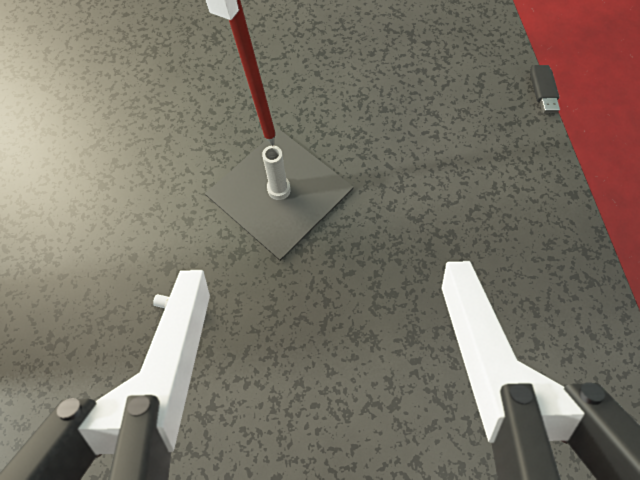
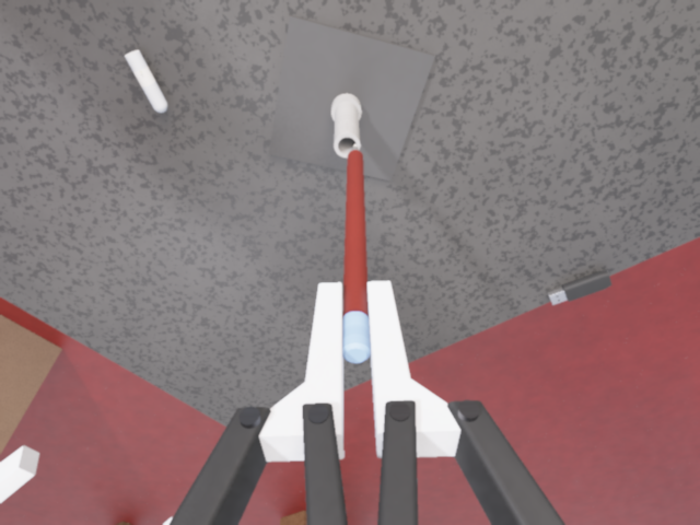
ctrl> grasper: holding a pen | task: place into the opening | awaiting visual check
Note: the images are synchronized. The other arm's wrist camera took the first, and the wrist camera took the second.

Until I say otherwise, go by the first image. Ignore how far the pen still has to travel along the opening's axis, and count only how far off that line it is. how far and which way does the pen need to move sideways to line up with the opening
2 mm left

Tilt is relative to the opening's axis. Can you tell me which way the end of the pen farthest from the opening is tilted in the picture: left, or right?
Left

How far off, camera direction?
4 mm too far from the camera.
